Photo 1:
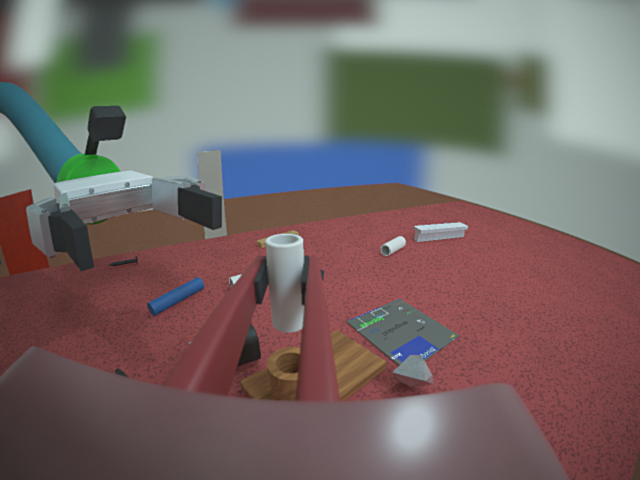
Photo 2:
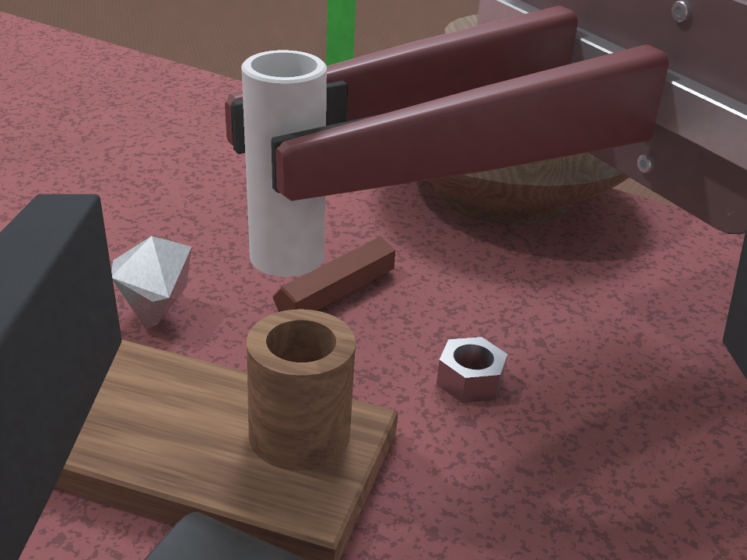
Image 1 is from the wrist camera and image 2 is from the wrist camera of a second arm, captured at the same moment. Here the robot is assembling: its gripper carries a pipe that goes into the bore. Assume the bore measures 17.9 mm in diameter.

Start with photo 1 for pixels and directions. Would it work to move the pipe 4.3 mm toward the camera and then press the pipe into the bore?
Yes. It's already straight, so go ahead.
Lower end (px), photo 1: (288, 322)
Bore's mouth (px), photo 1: (290, 362)
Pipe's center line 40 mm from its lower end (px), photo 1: (284, 254)
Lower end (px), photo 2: (287, 255)
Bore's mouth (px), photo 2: (301, 340)
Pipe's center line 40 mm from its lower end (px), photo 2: (284, 98)
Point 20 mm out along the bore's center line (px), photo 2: (302, 275)
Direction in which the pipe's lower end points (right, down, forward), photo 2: [-0.04, 0.82, 0.57]
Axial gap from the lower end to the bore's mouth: 26.8 mm
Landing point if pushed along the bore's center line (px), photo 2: (286, 345)
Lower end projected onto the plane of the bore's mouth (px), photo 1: (291, 357)

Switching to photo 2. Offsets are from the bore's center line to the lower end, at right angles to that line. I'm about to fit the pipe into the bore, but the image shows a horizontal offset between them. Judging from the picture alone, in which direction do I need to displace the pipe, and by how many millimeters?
Right, 3.7 mm.

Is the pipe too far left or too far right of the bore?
left
